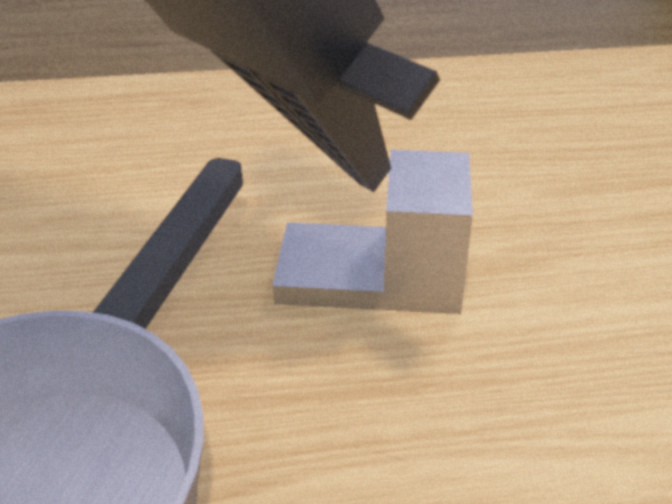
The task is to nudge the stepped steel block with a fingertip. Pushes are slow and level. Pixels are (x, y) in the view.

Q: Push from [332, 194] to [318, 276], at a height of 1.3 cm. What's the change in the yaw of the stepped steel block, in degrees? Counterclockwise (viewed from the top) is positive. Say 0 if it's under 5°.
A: 43

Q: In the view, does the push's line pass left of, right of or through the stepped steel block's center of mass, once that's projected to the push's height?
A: Left of it
